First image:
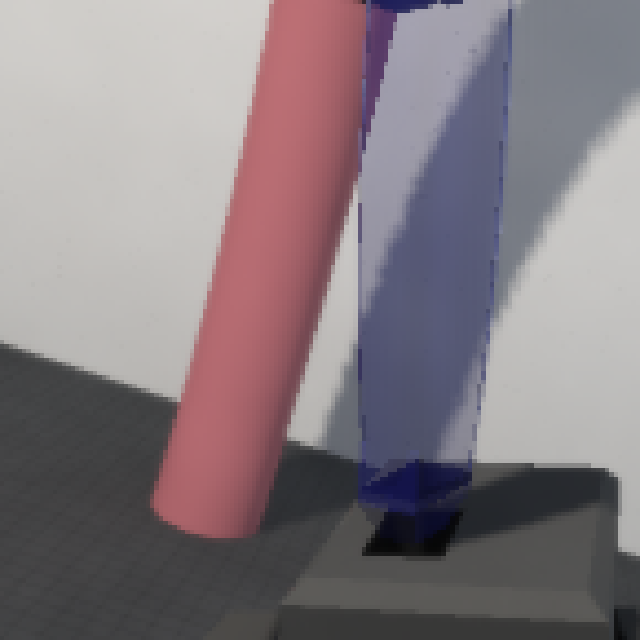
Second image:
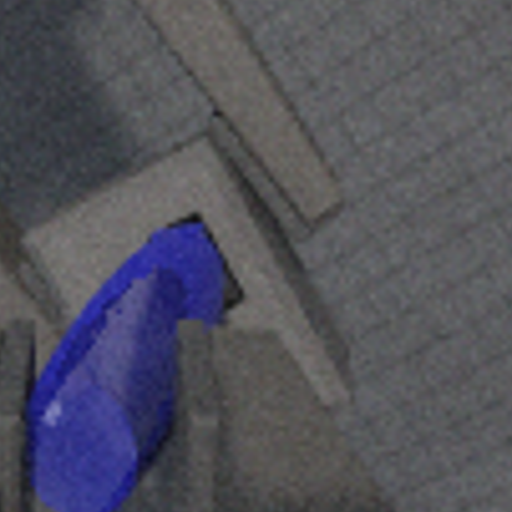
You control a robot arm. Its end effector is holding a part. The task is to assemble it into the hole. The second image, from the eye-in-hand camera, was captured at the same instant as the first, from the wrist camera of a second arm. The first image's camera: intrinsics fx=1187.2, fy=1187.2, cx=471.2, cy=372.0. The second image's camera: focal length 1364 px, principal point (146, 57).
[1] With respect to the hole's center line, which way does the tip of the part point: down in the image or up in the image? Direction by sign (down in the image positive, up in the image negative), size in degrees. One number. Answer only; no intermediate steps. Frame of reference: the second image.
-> -2

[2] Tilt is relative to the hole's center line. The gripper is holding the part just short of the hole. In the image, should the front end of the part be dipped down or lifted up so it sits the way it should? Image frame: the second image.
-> down

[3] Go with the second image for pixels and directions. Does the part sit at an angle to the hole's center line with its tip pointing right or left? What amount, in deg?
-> 3 degrees right

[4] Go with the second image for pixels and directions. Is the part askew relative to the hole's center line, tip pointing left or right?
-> right

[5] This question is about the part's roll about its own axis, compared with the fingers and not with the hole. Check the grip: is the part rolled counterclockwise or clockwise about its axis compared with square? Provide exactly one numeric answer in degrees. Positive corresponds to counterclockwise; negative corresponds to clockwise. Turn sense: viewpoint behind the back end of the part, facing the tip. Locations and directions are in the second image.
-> 13

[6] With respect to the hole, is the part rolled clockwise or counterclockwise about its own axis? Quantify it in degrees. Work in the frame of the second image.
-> 18 degrees clockwise

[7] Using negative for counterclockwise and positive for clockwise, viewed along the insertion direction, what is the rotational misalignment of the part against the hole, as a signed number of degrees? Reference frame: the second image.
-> +18°

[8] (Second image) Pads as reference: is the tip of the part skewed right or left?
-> right

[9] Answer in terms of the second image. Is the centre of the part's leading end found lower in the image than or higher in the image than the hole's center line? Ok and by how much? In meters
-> 0.001 m higher
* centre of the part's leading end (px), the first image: (414, 530)
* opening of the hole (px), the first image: (415, 531)
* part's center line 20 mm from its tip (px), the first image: (426, 307)
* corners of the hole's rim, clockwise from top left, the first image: (390, 507), (464, 510), (443, 559), (359, 554)
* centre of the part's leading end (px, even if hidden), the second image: (193, 264)
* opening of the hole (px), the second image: (196, 268)
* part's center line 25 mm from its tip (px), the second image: (159, 318)
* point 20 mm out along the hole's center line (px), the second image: (180, 304)
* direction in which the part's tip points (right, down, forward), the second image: [0.17, -0.07, 0.98]
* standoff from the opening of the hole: 0.000 m
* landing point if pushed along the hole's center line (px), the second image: (193, 263)
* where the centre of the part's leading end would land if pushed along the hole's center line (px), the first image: (414, 534)
